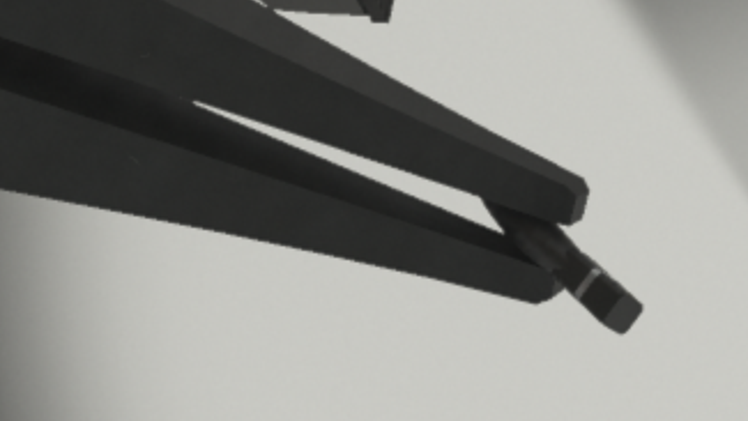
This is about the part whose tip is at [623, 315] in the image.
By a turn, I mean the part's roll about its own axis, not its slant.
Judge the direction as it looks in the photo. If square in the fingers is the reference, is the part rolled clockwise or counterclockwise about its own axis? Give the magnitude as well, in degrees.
Clockwise, 23°

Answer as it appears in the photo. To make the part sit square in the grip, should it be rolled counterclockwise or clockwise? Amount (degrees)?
Counterclockwise, 23°
